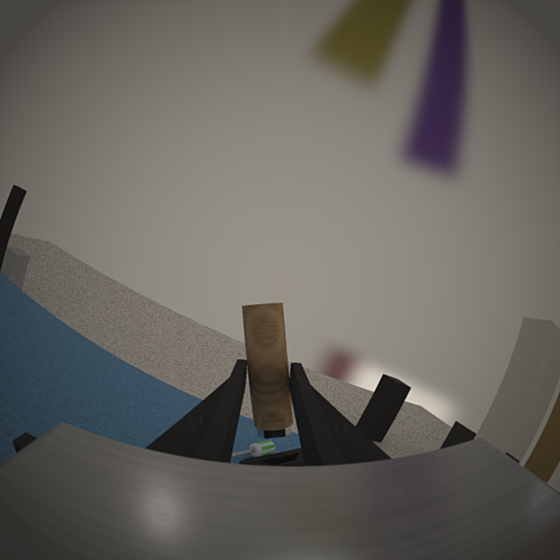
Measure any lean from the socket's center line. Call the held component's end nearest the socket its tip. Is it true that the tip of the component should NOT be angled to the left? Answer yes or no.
no

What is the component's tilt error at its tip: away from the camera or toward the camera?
The tip is off by 8° toward the camera.

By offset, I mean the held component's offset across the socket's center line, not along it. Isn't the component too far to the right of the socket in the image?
No

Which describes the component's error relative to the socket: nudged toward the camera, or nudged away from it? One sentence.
It's nudged away from the camera.

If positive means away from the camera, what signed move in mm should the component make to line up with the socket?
-6.5 mm

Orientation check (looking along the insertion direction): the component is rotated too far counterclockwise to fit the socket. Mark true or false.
False
